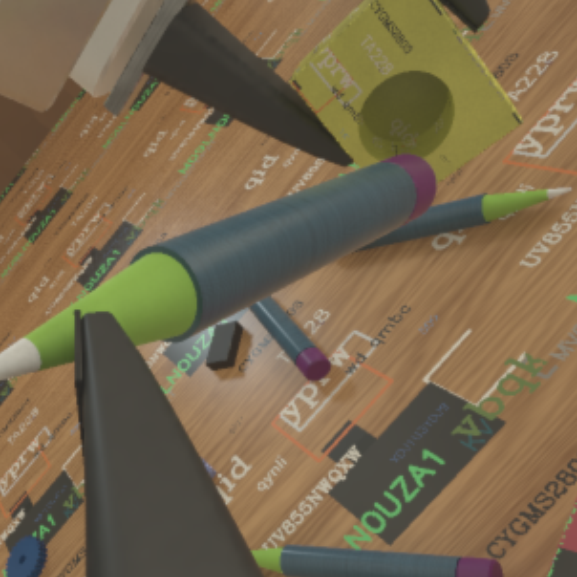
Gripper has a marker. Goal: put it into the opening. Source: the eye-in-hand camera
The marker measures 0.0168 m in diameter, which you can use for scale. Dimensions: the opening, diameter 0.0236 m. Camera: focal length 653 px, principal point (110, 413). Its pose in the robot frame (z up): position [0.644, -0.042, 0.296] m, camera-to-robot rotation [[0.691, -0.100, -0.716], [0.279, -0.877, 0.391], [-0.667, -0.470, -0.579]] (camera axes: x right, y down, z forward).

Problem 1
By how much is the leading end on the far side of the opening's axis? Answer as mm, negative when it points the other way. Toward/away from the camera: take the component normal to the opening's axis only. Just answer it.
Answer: 12
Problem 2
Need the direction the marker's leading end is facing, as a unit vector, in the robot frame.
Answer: [0.08, 0.78, -0.62]
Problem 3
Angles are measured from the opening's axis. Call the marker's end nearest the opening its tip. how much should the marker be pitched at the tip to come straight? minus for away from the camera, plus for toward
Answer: +12°
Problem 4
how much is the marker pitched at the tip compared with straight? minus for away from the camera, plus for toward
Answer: -12°
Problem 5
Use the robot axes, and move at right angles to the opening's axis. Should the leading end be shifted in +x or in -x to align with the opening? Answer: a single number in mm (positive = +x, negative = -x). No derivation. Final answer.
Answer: 4
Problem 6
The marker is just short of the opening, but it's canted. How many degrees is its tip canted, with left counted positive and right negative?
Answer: -23°
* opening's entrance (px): (405, 119)
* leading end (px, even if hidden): (404, 187)
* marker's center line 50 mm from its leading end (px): (305, 232)
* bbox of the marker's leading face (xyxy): [376, 157, 434, 216]
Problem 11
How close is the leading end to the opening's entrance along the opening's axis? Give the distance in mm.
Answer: Unclear from nearly end-on: probably 8 to 30 mm. A side view would settle it.
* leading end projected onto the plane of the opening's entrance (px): (403, 166)
